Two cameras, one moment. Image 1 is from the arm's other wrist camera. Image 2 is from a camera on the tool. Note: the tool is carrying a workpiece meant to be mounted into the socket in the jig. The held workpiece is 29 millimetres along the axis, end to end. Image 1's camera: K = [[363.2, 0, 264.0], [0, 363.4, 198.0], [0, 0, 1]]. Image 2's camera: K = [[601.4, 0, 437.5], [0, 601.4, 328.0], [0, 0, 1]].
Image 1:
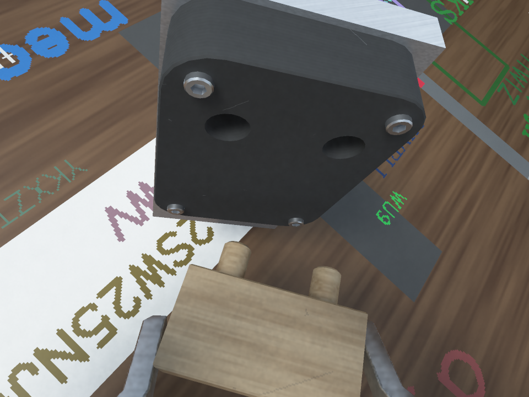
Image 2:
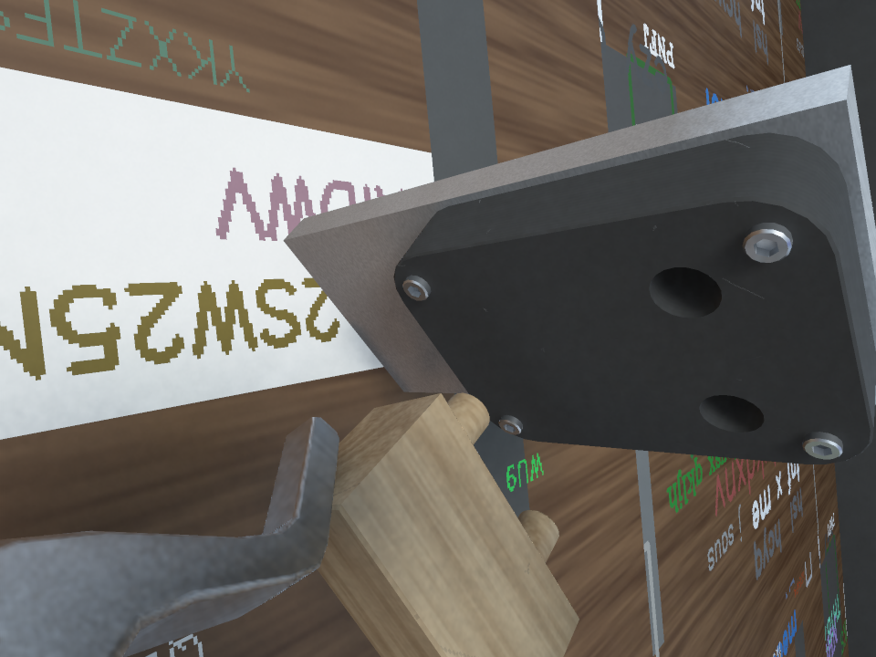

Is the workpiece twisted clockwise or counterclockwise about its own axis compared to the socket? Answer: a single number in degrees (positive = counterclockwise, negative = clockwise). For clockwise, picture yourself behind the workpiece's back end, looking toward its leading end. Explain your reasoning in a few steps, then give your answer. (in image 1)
Across its leading end, its midline runs from (225, 242) to (340, 274)
Matched to the socket, that would run from (226, 238) to (336, 277)
So it's rolled about 10° counterclockwise
Answer: 10
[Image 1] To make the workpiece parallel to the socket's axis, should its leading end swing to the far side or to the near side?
Near side
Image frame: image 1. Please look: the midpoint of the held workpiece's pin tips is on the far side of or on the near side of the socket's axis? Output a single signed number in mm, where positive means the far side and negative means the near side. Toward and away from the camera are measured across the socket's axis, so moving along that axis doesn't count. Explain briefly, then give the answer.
Image 1: leading end at (282, 258), socket at (288, 138)
Image 2: leading end at (506, 468), socket at (709, 358)
Let g be the gap along the axis, d the offset away from image 1's camera, and s the offset to the right in image 1
s ≈ -1.7 mm
In image 1 it looks 27.9 mm out along the axis: 0.83 g + 0.56 d + 0.01 s = 27.9
In image 2 it looks -23.0 mm across the axis (right is positive): -0.74 d + 0.68 s = -23.0
Solving: g = 13.7 mm, d = 29.5 mm
Answer: 29.5
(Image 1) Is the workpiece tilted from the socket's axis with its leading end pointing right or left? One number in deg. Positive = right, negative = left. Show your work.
Leading end at (282, 258)
20 mm back along its center line: (262, 346)
If it were straight, that would be at (284, 350)
The difference has a component of 21.7 px left
At about 4.75 px/mm, that's 21.7 / 4.75 = 4.6 mm
Its back end leans asin(4.6 / 20) = 13° that way, so its leading end points right
Answer: 13
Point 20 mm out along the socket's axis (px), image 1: (291, 247)
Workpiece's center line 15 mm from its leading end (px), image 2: (456, 543)
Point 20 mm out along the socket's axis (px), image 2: (673, 498)
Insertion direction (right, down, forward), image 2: [0.44, -0.71, 0.56]
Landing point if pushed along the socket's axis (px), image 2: (538, 397)
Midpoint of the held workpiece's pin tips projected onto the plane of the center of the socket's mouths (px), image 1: (281, 205)
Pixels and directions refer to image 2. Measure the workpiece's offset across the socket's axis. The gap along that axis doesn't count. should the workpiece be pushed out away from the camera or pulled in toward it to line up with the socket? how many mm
pulled in toward the camera, 22.3 mm
